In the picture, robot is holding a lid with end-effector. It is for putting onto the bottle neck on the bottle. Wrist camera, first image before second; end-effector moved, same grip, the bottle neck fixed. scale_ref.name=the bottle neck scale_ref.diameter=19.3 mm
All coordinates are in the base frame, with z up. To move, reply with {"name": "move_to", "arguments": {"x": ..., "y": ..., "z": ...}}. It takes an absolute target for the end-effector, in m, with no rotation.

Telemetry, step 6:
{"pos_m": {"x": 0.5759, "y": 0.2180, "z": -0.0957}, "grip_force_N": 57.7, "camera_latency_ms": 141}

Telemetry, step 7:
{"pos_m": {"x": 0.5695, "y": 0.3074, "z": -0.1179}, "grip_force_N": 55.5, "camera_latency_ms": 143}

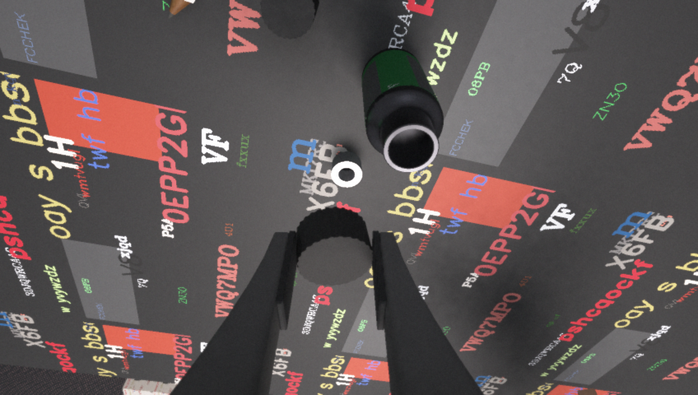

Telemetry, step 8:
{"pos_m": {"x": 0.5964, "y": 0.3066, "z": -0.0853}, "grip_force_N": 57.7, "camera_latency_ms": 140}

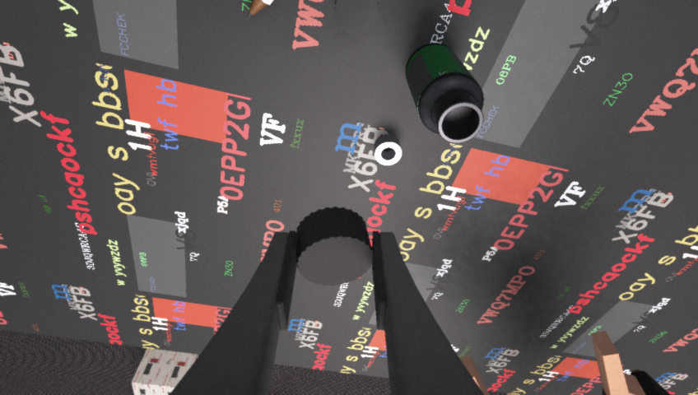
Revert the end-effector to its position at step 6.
{"name": "move_to", "arguments": {"x": 0.5759, "y": 0.2180, "z": -0.0957}}
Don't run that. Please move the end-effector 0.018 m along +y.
{"name": "move_to", "arguments": {"x": 0.5964, "y": 0.3246, "z": -0.0853}}
